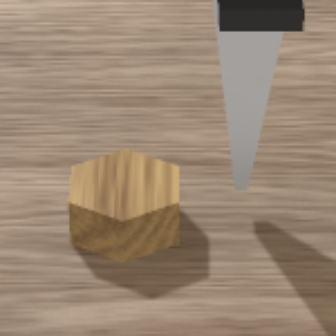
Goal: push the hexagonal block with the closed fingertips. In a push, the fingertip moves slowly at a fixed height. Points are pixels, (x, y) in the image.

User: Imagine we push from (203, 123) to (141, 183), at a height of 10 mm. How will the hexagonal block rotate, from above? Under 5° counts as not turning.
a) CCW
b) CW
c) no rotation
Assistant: c
